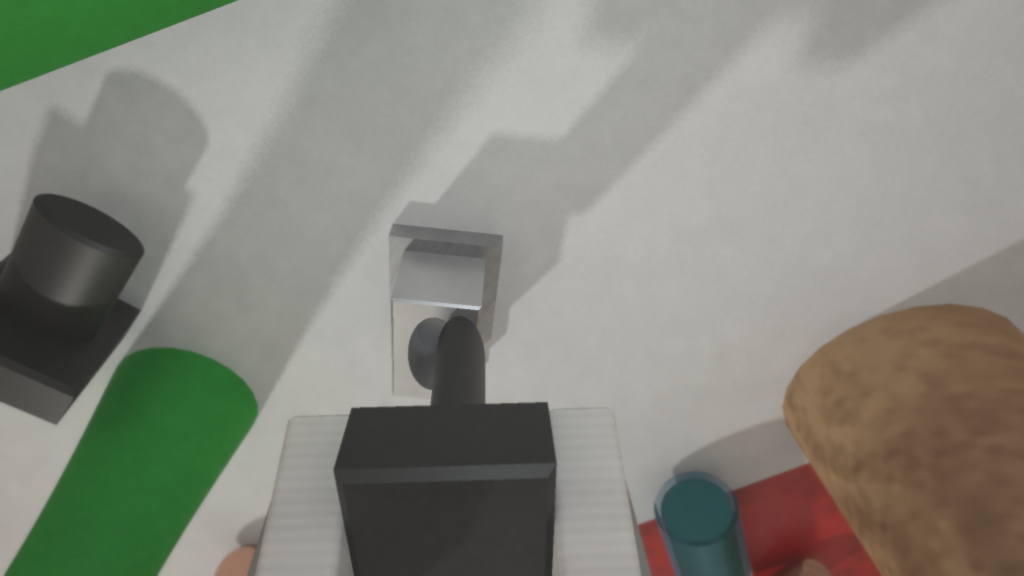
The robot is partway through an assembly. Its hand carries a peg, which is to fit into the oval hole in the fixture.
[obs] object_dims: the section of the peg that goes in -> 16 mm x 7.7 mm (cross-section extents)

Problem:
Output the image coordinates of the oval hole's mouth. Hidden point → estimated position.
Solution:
(433, 355)
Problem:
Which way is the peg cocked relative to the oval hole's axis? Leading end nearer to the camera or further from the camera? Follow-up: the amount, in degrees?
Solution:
Further, 10 deg
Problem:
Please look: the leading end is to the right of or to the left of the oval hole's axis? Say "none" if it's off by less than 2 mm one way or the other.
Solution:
Right
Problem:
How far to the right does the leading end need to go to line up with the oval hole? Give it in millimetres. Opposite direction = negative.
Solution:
-4.5
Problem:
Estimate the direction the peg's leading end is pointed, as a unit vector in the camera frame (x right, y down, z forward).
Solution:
[-0.03, -0.48, 0.88]
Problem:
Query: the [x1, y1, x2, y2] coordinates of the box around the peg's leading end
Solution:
[441, 318, 480, 391]
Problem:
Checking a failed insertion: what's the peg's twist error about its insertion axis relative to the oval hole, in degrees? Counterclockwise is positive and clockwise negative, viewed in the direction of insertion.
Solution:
7°
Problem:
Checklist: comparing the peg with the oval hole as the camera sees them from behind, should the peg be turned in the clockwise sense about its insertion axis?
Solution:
Yes
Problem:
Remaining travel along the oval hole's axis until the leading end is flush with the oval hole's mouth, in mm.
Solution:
1.4 mm
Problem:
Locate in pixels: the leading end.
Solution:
(461, 356)
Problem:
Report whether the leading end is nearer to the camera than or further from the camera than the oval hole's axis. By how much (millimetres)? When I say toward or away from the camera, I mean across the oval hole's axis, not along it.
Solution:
Nearer, 2.1 mm
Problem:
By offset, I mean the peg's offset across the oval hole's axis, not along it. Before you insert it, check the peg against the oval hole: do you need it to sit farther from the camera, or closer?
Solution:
Farther
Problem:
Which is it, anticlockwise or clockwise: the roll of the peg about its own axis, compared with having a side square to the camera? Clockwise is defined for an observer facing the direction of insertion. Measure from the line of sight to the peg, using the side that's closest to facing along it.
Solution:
Anticlockwise
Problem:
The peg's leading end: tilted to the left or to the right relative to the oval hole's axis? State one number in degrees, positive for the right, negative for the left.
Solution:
-2
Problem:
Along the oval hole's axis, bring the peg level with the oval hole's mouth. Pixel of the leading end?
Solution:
(462, 350)
